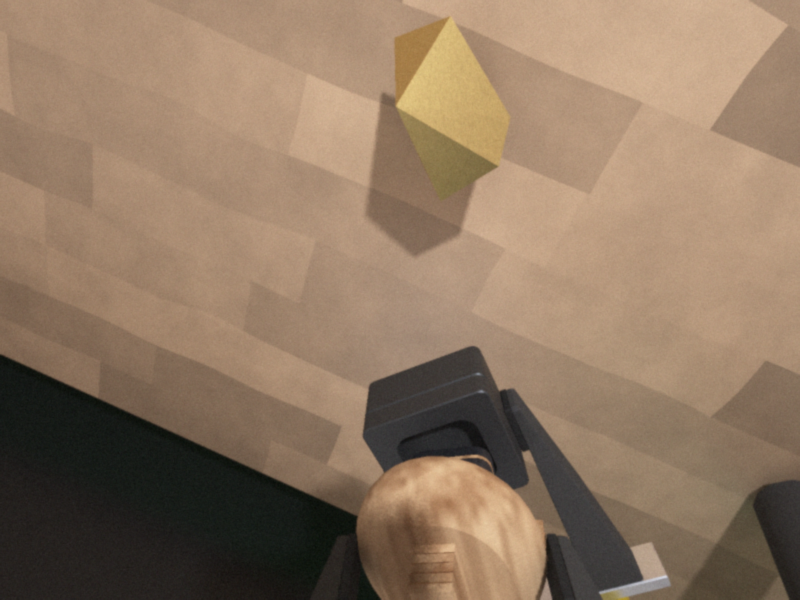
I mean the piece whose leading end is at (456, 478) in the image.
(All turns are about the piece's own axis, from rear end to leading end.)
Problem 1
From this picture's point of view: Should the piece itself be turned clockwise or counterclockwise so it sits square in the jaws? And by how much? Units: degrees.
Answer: 12° clockwise
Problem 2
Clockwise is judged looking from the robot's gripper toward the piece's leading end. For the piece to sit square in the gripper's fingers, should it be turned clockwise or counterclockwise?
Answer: clockwise
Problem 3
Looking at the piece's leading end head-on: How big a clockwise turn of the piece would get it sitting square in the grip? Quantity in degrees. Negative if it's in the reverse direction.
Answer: -12
